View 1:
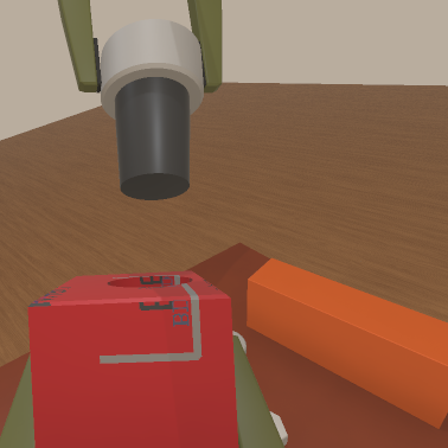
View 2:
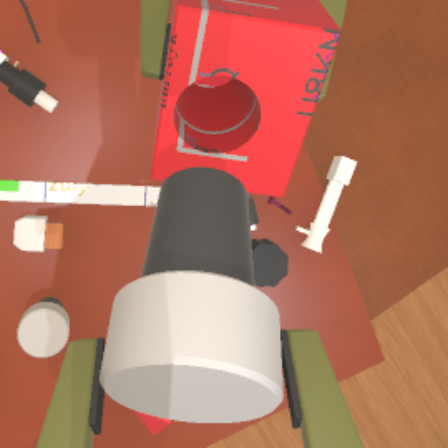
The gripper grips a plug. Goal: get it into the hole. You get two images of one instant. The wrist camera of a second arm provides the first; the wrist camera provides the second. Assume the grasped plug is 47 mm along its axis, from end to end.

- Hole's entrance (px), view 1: (149, 281)
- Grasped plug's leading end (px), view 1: (154, 187)
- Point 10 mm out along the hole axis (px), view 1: (147, 245)
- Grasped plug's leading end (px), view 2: (203, 196)
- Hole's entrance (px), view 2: (216, 116)
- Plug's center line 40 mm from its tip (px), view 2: (191, 360)
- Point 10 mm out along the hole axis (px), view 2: (218, 134)
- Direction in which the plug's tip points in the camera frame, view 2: [0.10, -0.76, 0.64]
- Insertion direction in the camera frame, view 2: [0.04, -0.58, 0.82]
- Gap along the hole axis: 27 mm
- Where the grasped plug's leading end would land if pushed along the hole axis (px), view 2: (200, 139)
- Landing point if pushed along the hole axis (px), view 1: (159, 277)
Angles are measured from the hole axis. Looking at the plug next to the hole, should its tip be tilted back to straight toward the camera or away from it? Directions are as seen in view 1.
Its tip should be tilted back away from the camera.
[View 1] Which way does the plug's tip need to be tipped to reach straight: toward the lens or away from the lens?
Away from the lens, by 15°.
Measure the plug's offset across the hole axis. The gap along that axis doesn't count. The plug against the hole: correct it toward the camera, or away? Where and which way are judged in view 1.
toward the camera
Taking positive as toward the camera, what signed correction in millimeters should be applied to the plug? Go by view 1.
+8 mm
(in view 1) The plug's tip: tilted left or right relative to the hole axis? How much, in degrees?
Left, 1°
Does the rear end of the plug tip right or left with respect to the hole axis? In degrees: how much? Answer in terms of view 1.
Right, 1°
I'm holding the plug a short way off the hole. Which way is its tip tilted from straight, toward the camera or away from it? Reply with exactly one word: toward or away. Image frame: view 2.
toward
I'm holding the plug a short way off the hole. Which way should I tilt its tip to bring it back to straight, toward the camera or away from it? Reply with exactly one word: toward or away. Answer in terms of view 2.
away
